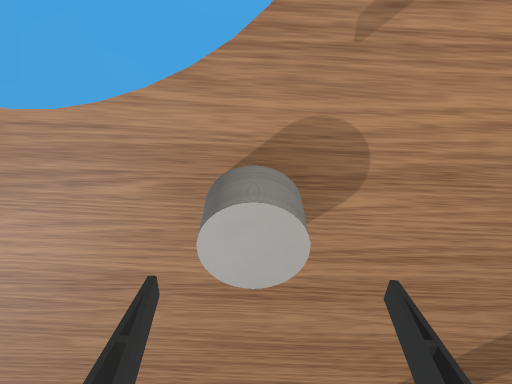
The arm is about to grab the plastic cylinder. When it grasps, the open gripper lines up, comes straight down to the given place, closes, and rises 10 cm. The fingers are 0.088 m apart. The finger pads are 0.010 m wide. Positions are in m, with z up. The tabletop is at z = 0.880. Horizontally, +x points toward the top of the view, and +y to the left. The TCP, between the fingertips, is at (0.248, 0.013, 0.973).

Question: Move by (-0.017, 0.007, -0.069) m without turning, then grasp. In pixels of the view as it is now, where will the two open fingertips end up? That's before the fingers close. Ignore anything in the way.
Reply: (179, 215) and (331, 218)

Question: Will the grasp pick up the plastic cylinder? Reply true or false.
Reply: true
